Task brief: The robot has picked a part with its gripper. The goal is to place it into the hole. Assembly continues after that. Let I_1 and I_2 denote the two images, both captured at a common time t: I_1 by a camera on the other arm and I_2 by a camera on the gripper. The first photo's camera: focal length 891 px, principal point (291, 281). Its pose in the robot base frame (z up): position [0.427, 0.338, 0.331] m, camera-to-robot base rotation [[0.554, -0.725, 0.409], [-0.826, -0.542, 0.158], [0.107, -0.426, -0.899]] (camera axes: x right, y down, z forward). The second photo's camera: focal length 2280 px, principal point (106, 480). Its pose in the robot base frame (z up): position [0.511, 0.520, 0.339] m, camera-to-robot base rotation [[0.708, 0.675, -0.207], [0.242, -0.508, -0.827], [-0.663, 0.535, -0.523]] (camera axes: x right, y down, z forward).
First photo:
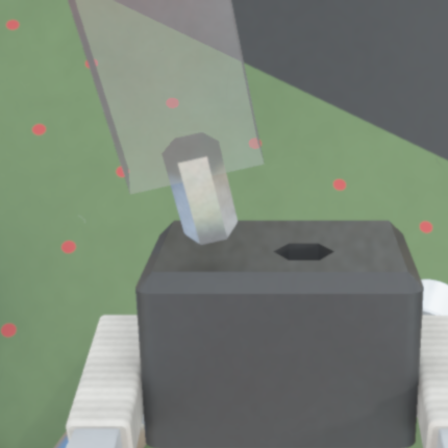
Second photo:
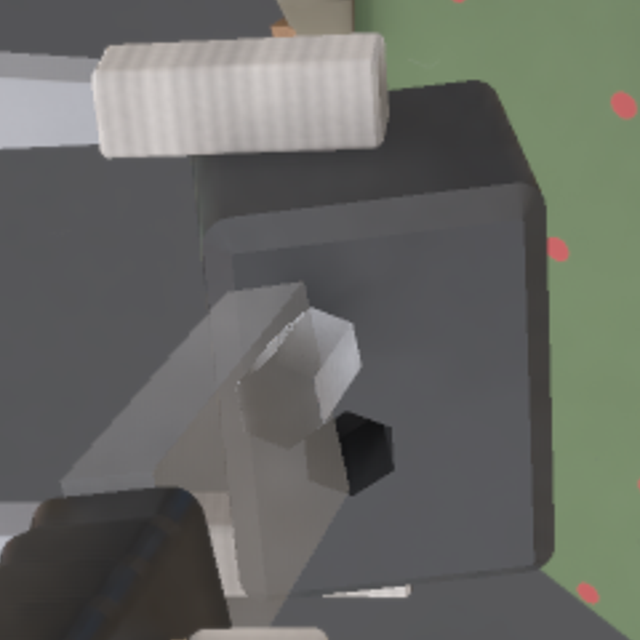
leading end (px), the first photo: (211, 229)
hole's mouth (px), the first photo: (303, 251)
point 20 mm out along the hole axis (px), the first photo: (304, 112)
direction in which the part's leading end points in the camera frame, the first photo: [0.15, 0.76, 0.63]
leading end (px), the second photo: (320, 348)
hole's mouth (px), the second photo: (349, 453)
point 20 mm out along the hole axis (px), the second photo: (377, 578)
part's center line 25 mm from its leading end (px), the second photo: (238, 461)
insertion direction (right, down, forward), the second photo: [-0.02, -0.51, 0.86]
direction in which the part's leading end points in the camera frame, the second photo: [0.32, -0.39, 0.86]
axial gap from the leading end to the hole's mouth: 4.0 mm
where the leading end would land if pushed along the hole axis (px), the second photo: (315, 326)
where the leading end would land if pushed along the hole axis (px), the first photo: (212, 256)

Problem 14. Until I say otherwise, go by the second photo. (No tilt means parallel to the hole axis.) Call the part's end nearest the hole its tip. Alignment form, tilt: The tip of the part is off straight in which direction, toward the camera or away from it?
The tip is off straight by 11.4° away from the camera.

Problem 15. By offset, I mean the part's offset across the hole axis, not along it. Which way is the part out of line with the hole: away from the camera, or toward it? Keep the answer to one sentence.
It is out of line toward the camera.

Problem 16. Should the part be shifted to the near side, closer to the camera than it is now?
No

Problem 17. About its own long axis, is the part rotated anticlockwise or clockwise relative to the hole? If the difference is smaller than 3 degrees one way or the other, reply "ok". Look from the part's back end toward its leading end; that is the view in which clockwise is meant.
anticlockwise
